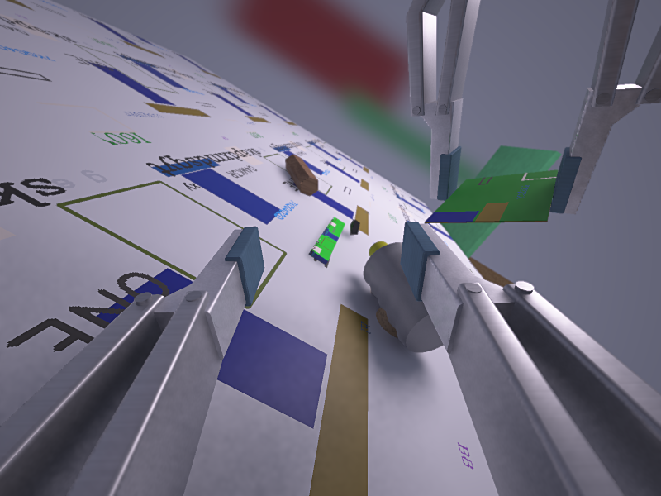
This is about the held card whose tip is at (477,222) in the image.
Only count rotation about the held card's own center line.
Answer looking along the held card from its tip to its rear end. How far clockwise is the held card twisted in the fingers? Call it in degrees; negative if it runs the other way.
-11.2
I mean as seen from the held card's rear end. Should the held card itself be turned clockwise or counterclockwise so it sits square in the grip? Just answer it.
counterclockwise
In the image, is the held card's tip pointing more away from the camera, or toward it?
toward
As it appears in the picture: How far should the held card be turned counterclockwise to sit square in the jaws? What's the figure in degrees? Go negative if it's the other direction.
-11.2
